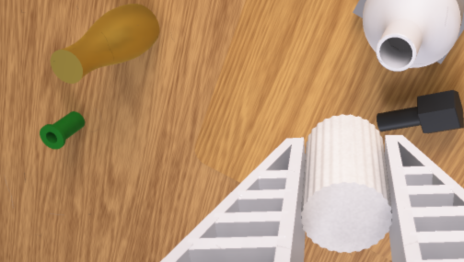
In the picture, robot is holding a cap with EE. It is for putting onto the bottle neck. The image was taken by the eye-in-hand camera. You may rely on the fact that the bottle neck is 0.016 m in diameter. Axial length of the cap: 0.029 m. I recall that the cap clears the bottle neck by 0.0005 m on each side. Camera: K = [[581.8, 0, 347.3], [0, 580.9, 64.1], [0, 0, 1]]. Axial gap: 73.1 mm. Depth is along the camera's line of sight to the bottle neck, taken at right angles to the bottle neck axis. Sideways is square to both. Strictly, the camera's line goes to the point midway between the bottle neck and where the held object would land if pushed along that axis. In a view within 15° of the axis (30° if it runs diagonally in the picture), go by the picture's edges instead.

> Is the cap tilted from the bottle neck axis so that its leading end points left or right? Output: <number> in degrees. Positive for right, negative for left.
-16

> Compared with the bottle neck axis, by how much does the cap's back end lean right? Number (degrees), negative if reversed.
16

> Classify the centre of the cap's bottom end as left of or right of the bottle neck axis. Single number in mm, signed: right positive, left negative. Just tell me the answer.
-1.9

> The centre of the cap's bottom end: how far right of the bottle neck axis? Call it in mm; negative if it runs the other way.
-1.9
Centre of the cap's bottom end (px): [344, 147]
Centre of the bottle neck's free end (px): [395, 52]
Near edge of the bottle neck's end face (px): [404, 35]
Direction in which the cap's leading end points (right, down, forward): [-0.02, -0.45, 0.89]
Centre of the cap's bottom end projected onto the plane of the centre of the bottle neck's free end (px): [390, 52]
